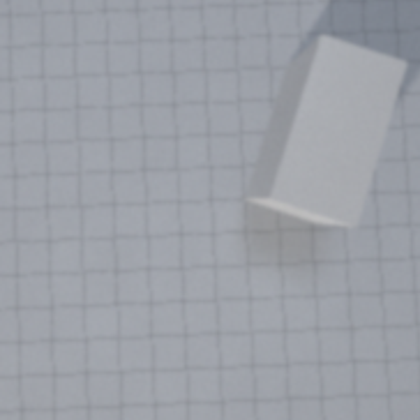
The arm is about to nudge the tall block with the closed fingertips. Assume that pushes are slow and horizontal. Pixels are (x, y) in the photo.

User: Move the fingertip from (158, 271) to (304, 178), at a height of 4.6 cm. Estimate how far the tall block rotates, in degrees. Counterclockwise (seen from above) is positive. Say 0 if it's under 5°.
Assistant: 17

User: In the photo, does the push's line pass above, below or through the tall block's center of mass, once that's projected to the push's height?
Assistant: Below it

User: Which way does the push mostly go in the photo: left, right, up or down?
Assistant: right
